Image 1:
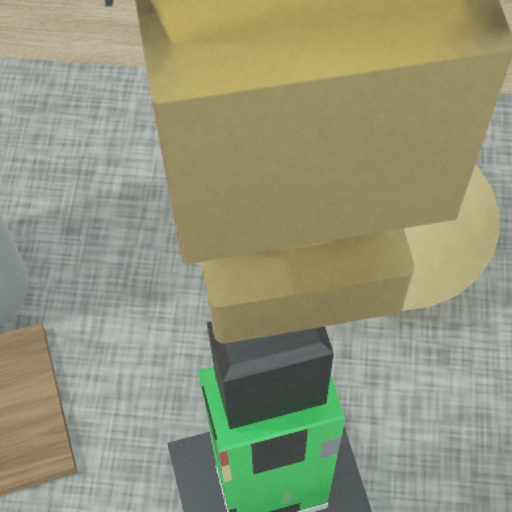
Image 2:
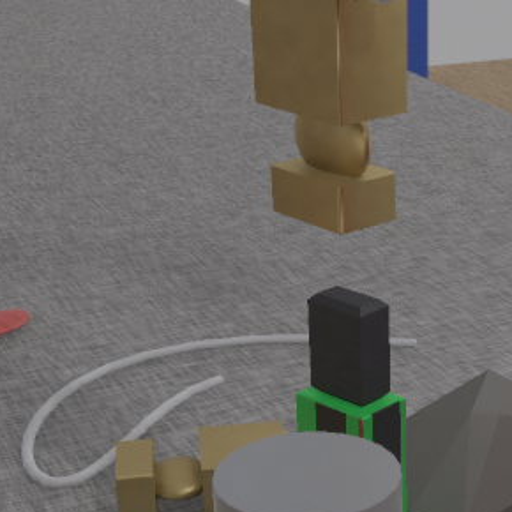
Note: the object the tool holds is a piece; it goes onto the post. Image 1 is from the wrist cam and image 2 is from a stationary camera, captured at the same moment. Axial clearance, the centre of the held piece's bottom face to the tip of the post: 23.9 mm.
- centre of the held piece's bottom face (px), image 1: (297, 269)
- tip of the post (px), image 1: (269, 333)
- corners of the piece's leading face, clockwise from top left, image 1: (194, 227), (373, 198), (405, 313), (215, 345)
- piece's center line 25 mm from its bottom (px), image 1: (301, 186)
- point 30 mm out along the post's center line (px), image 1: (268, 257)
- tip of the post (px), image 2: (348, 296)
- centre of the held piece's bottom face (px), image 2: (334, 214)
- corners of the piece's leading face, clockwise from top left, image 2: (270, 210), (328, 195), (398, 219), (341, 235)
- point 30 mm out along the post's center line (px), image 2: (345, 197)
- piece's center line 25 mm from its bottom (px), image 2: (331, 129)
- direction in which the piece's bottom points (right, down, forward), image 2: [-0.04, 0.89, 0.45]
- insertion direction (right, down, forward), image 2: [-0.04, 0.89, 0.45]
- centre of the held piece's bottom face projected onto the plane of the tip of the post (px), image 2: (336, 292)
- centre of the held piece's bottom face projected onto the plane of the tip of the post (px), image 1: (294, 328)
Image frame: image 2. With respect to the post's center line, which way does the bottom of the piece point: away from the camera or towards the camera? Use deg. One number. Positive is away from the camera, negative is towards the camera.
0
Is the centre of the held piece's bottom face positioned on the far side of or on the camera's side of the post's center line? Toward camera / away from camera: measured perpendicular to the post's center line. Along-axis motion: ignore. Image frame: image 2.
far side
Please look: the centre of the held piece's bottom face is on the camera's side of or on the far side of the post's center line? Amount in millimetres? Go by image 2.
3.5 mm to the far side
